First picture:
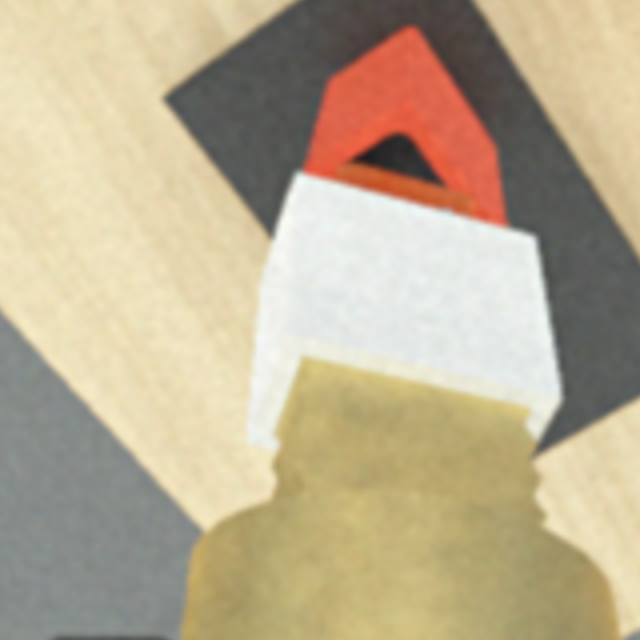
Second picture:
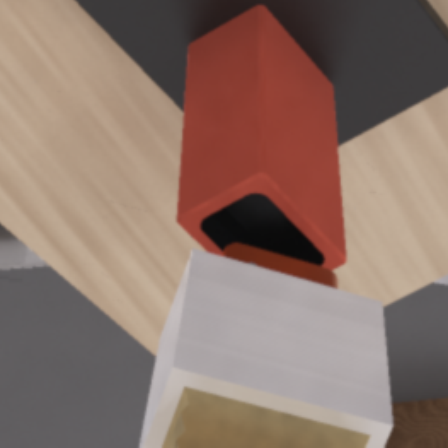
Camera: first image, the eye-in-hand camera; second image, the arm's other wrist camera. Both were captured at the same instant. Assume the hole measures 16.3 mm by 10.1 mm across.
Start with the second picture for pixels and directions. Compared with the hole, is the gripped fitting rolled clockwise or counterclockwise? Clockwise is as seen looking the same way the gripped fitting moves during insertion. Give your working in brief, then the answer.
Across its leading end, its midline runs from (219, 268) to (326, 298)
Matched to the hole, that would run from (241, 242) to (304, 323)
So it's rolled about 37° counterclockwise
=> counterclockwise
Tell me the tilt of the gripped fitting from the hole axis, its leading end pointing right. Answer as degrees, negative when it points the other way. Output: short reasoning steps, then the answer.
Leading end at (273, 283)
20 mm back along its center line: (268, 382)
If it were straight, that would be at (275, 417)
The difference has a component of 7.2 px left
At about 8.98 px/mm, that's 7.2 / 8.98 = 0.8 mm
Its back end leans asin(0.8 / 20) = 2° that way, so its leading end points right
=> 2
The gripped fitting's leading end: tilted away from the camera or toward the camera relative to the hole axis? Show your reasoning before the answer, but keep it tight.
If it were straight, the gripped fitting would be seen about 47° from end-on
It's seen about 32° from end-on
Its back end leans 47 - 32 = 15° toward the camera, so its leading end points away from the camera
=> away
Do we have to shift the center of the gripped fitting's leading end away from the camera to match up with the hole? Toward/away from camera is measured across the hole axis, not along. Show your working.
The second picture: leading end at (273, 283), hole at (263, 243)
The first picture: leading end at (395, 210), hole at (408, 211)
Let g be the gap along the axis, d the offset away from the second picture's camera, and s the offset to the right in the second picture
s ≈ 1.2 mm
In the second picture it looks 5.0 mm out along the axis: 0.71 g + 0.7 d = 5.0
In the first picture it looks 0.0 mm out along the axis: 0.34 g - 0.94 d + 0.05 s = 0.0
Solving: g = 5.1 mm, d = 1.9 mm
=> no
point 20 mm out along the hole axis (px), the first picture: (404, 285)
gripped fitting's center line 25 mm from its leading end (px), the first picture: (401, 374)
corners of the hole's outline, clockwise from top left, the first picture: (324, 175), (403, 123), (489, 246), (412, 294)
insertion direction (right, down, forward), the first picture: [-0.01, -0.46, 0.89]
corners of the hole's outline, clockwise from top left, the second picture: (193, 223), (259, 187), (331, 261), (267, 294)
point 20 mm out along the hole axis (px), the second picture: (264, 370)
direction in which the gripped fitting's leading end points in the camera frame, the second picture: [-0.08, -0.30, 0.95]
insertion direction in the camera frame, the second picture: [-0.11, -0.54, 0.84]
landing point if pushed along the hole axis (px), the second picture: (272, 253)
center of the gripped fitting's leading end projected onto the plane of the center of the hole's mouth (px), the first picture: (396, 194)
